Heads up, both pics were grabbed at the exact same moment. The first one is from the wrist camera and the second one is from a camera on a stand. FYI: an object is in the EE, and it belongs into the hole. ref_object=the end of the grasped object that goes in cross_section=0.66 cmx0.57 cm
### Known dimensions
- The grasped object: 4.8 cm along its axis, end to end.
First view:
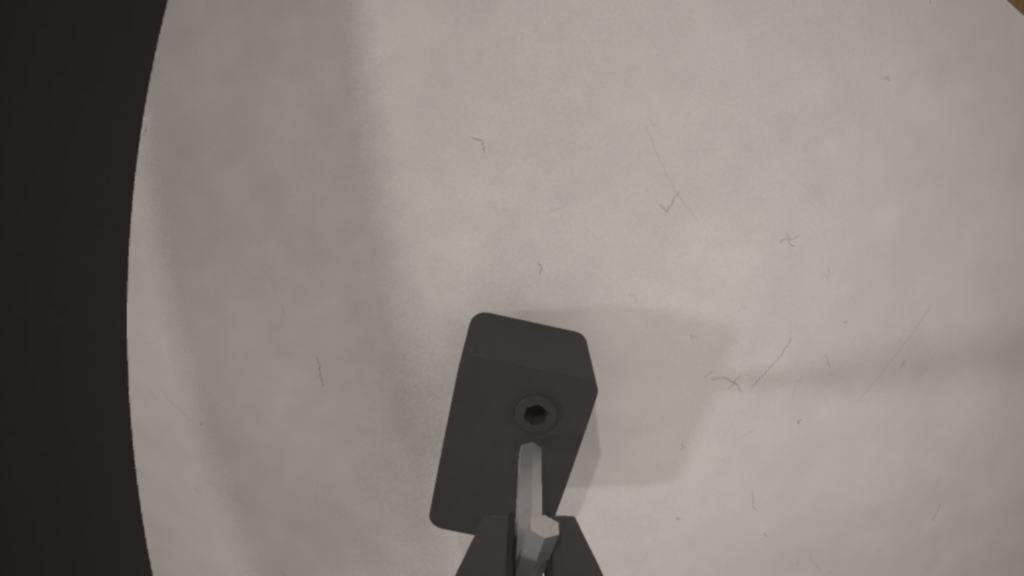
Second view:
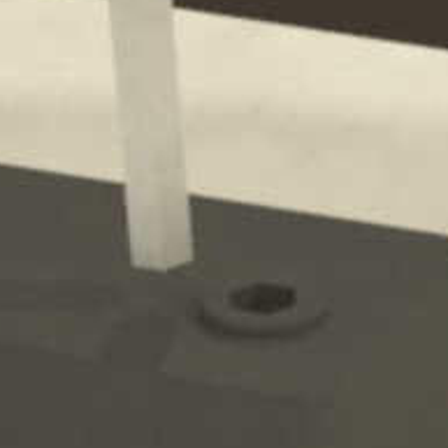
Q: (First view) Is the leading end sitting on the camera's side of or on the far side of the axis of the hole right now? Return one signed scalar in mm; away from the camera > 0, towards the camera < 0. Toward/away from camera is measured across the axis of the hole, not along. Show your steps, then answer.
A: The first view: leading end at [530, 450], hole at [535, 415]
The second view: leading end at [162, 260], hole at [263, 298]
Let g be the gap along the axis, d the offset away from the first view's camera, and s the offset to the right in the first view
s ≈ -1.7 mm
In the first view it looks 9.9 mm out along the axis: 0.53 g + 0.85 d + 0.01 s = 9.9
In the second view it looks 4.0 mm out along the axis: 0.9 g + 0.09 d - 0.42 s = 4.0
Solving: g = 2.6 mm, d = 10.0 mm
=> 10.0
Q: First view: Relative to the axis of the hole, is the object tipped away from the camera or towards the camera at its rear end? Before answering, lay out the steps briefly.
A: If it were straight, the object would be seen about 36° from end-on
It's seen about 38° from end-on
Its rear end leans 38 - 36 = 2° away from the camera, so its leading end points towards the camera
=> away
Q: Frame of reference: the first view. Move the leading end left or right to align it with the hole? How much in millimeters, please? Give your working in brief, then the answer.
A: Leading end at [530, 450], hole at [535, 415]
Gap along the axis ≈ 2.6 mm
Pushed straight in, it lands at [530, 445]
Its miss has a component of 6.0 px left
Scale that way ≈ 3.59 px/mm
Offset = 6.0 / 3.59 = 1.7 mm
=> right, 1.7 mm
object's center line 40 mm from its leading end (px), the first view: [527, 557]
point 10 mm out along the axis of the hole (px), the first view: [536, 435]
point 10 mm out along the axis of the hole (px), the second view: [259, 200]
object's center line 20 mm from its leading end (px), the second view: [144, 61]
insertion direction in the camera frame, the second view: [0.03, 0.93, 0.37]
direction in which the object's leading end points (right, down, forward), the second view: [0.06, 0.94, 0.34]
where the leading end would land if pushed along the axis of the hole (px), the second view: [163, 284]
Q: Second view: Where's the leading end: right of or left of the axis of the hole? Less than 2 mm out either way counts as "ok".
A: left
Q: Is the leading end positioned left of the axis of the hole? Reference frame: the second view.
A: yes
